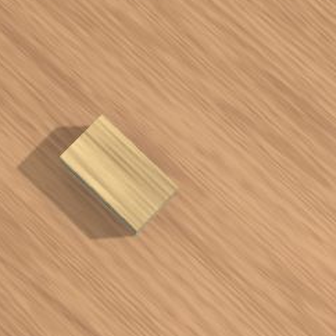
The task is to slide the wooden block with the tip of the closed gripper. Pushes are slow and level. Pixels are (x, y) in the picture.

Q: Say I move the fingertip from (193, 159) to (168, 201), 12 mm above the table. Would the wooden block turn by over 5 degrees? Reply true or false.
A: true
